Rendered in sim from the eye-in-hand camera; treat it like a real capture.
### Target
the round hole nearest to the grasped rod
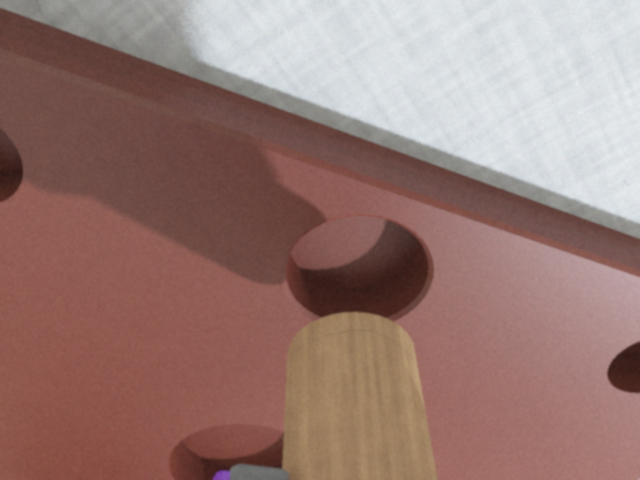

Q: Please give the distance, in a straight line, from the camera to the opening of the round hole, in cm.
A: 10.1 cm
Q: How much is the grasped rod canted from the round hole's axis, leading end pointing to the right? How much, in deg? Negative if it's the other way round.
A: 0
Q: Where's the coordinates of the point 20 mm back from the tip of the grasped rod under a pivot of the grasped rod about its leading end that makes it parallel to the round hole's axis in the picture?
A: (358, 471)
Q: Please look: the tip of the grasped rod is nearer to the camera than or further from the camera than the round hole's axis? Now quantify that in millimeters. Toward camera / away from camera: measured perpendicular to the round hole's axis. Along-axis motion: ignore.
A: Further, 1.1 mm
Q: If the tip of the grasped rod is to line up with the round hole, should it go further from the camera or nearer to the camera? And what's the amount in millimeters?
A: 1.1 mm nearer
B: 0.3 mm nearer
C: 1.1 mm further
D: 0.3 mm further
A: A
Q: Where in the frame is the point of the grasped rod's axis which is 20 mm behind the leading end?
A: (358, 471)
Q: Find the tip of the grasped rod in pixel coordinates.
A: (350, 347)
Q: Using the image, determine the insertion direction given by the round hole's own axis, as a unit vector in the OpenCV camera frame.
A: [-0.01, -0.61, 0.79]
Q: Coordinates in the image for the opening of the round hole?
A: (357, 276)
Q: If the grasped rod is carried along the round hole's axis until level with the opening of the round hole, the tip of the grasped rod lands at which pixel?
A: (345, 282)
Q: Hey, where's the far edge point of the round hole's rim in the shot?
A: (360, 326)
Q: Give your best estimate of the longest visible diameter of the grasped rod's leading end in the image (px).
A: 98 px
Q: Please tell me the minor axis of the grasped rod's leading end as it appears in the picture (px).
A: 66 px
